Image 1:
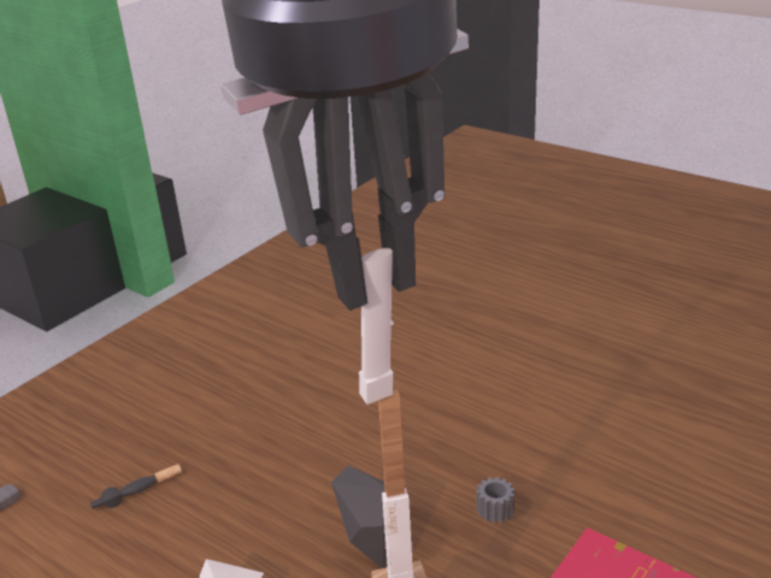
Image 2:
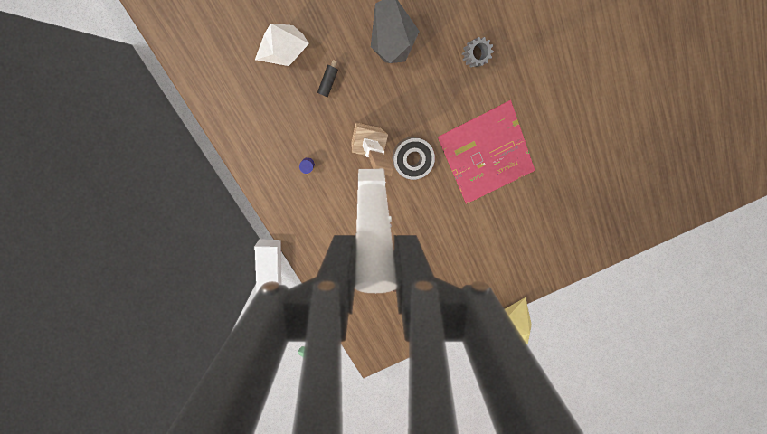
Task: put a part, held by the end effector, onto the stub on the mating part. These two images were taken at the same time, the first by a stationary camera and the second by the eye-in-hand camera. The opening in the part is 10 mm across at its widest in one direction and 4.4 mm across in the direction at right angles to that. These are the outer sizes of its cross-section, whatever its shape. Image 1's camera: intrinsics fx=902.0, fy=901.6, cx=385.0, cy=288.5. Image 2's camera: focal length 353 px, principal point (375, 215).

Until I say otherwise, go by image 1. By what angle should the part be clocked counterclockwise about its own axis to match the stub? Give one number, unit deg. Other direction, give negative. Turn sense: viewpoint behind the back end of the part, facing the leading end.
-14
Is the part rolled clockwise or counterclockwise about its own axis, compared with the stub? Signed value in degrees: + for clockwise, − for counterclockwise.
-14
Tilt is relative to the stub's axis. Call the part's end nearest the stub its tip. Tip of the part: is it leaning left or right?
Left.
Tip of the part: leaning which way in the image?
Left
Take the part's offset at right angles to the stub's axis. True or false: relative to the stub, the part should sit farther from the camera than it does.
True
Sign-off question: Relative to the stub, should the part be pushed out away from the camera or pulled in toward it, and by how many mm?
Out away from the camera, 4.6 mm
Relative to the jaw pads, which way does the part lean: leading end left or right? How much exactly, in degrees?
Left, 2°
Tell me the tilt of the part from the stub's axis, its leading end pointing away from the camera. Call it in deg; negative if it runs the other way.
13
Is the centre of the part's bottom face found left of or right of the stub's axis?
Left
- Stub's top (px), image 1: (388, 392)
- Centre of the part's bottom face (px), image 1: (376, 393)
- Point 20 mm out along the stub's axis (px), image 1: (386, 358)
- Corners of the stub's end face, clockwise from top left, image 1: (380, 392), (395, 389), (396, 391), (381, 394)
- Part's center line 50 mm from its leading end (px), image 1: (376, 321)
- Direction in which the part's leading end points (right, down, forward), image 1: [-0.01, 0.72, 0.70]
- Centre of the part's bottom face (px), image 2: (371, 175)
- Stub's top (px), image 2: (384, 171)
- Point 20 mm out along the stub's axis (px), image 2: (387, 178)
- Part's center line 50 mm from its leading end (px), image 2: (373, 224)
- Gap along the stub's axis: 3.1 mm
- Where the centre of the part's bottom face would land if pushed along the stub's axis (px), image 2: (370, 174)
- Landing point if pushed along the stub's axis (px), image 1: (376, 398)
